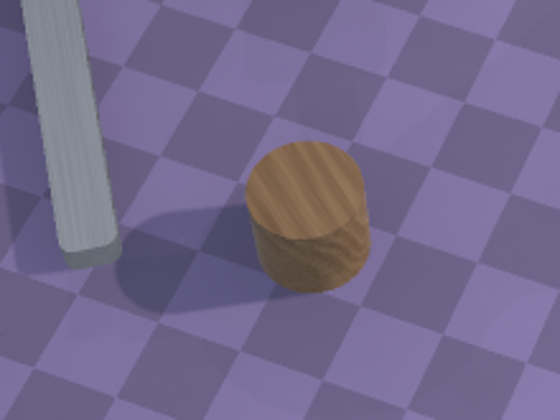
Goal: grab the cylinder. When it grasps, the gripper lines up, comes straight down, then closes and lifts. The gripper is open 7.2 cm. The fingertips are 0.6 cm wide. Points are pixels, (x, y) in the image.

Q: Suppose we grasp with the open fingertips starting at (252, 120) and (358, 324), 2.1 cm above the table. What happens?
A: It's held firmly, and lifts cleanly.
